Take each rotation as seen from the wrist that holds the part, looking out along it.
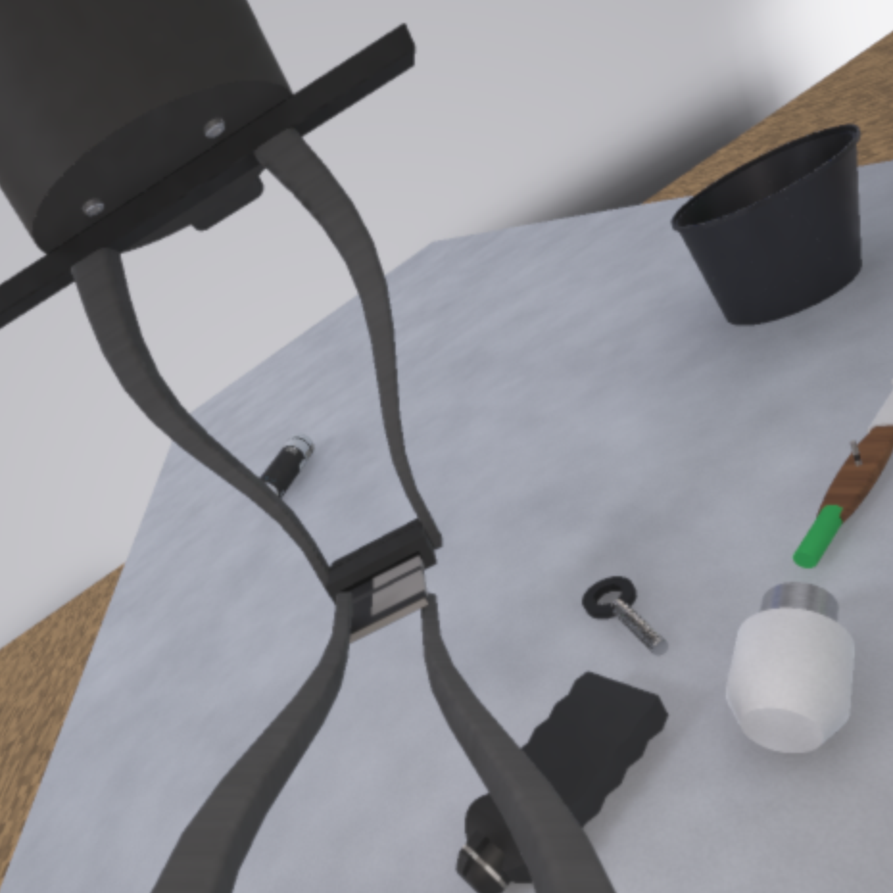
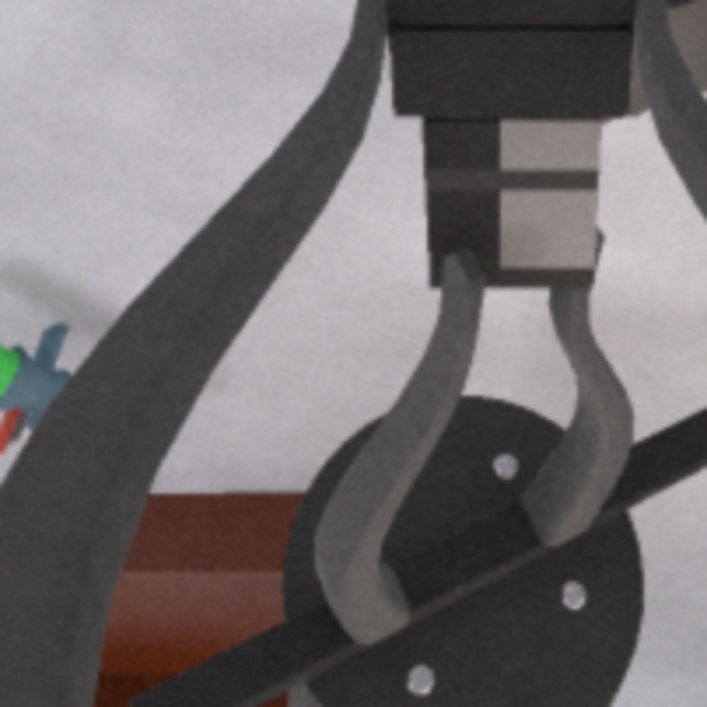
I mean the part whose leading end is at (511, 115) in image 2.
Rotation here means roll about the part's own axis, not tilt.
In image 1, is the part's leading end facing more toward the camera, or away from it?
Away

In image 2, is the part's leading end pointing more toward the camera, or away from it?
Toward

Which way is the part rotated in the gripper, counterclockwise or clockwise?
Counterclockwise

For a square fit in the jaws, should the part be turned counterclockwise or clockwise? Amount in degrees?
29° clockwise
